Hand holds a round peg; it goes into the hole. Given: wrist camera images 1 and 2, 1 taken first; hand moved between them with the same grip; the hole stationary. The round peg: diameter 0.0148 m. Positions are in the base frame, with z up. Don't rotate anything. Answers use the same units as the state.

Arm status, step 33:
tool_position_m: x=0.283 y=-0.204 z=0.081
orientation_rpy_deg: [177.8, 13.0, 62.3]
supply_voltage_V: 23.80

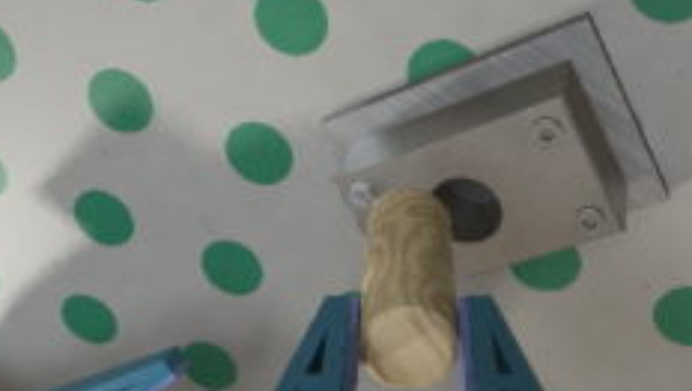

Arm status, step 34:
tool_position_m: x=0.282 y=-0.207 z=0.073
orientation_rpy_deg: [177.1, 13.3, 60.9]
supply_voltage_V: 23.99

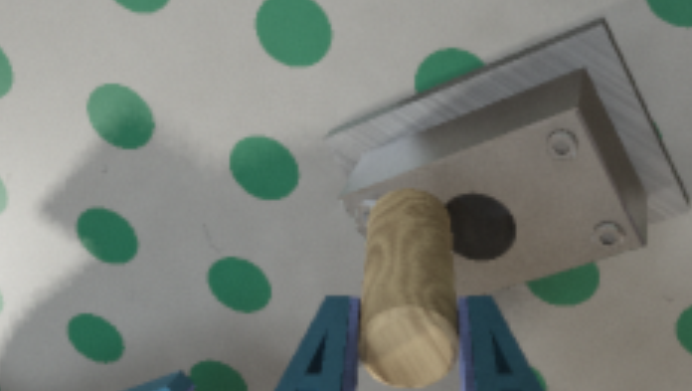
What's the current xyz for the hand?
x=0.282 y=-0.207 z=0.073

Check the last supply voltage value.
23.99 V

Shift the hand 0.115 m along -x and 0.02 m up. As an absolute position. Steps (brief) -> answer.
Now at x=0.282 y=-0.207 z=0.073
Move by x=-0.115 y=0.000 z=0.020
x: 0.282 - 0.115 = 0.167
y: -0.207 + 0.000 = -0.207
z: 0.073 + 0.020 = 0.093
=> x=0.167 y=-0.207 z=0.093
